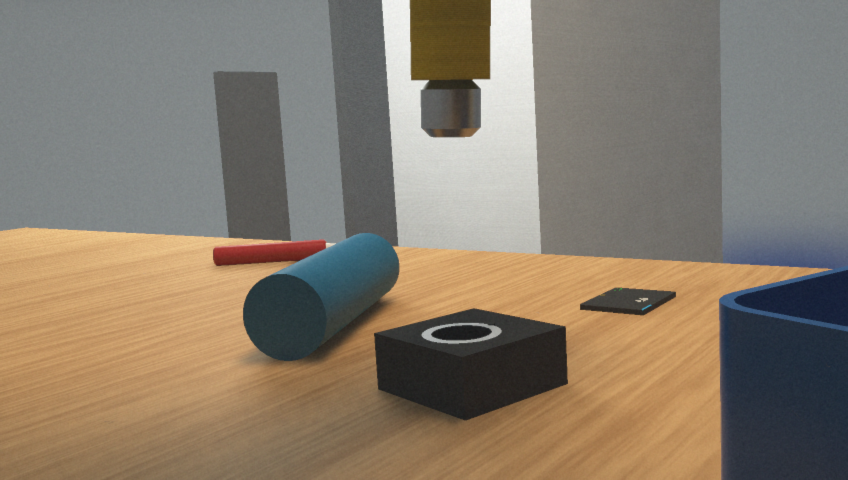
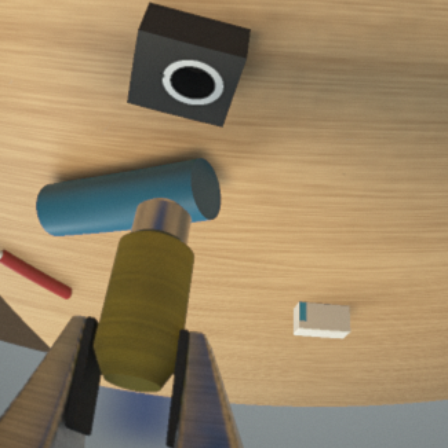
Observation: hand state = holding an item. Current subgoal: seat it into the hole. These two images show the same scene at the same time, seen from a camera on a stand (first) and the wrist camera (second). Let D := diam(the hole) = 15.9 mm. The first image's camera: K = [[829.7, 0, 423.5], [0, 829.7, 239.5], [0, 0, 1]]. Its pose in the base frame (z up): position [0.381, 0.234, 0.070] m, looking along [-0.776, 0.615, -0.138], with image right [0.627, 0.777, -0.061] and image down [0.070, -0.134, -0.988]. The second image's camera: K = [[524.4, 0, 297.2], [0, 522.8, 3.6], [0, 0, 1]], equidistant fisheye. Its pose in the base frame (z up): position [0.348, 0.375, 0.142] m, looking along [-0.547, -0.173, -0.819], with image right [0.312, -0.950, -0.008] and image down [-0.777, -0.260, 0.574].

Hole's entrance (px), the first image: (461, 332)
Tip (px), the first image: (451, 136)
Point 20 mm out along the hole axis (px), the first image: (457, 257)
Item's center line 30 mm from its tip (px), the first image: (450, 13)
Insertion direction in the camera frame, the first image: [0.06, 0.99, 0.14]
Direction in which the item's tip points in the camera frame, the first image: [0.01, 0.98, 0.18]
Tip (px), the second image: (165, 209)
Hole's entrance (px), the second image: (192, 83)
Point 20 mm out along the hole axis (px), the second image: (182, 127)
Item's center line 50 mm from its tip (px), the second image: (132, 381)
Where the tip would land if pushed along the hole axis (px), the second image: (192, 82)
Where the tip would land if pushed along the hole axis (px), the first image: (462, 332)
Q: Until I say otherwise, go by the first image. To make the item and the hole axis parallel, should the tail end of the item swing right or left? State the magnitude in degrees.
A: Left, 3°
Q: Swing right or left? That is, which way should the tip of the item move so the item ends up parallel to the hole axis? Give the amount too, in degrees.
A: Right, 3°
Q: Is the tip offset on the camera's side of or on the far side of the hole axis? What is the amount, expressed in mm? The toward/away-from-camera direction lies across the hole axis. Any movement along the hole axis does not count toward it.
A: Camera's side, 0.1 mm
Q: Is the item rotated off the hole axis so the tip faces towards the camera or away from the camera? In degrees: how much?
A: Away, 3°
